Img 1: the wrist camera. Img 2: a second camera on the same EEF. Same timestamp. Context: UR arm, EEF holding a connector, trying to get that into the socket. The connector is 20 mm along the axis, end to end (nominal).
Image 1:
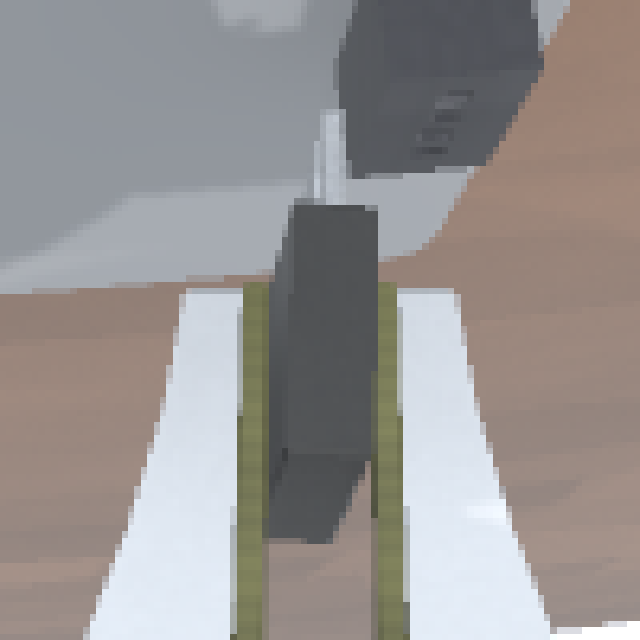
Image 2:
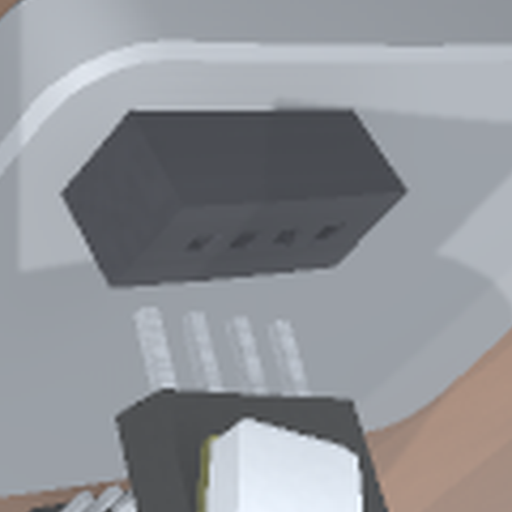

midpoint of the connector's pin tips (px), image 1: (320, 158)
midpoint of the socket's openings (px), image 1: (441, 127)
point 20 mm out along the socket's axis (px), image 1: (492, 474)
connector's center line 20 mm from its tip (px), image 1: (310, 497)
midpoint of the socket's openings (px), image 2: (265, 240)
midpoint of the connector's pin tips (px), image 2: (214, 318)
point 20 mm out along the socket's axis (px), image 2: (436, 507)
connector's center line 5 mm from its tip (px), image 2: (232, 388)
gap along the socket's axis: 1.2 mm
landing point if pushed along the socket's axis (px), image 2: (205, 303)
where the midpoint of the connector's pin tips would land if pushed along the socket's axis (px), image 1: (317, 138)
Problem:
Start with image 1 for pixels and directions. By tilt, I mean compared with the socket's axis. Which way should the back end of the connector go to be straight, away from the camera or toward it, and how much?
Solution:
Away from the camera, 12 degrees.
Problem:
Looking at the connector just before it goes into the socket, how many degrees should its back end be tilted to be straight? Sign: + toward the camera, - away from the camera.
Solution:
-12°
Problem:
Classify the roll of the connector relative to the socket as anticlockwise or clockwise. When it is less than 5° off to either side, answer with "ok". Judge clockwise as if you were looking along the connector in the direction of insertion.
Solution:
ok
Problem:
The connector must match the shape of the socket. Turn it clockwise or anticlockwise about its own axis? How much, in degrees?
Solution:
anticlockwise, 2°
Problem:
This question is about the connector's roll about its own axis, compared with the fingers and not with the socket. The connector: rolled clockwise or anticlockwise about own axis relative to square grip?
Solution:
clockwise
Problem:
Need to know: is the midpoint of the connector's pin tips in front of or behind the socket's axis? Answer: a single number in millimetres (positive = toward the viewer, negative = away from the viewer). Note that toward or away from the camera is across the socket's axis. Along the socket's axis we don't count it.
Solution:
1.1
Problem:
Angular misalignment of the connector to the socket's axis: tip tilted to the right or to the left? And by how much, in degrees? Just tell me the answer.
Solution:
right, 8°
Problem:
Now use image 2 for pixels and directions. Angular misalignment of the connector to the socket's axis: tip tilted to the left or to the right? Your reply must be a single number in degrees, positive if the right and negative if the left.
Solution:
14
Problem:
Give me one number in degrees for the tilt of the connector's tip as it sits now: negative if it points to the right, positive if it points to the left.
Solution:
-14°
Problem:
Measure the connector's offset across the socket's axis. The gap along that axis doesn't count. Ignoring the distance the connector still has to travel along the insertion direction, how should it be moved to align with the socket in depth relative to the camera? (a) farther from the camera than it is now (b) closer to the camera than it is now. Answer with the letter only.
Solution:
b
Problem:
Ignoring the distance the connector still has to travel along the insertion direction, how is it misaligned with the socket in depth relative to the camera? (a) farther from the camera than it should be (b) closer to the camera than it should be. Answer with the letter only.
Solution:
a
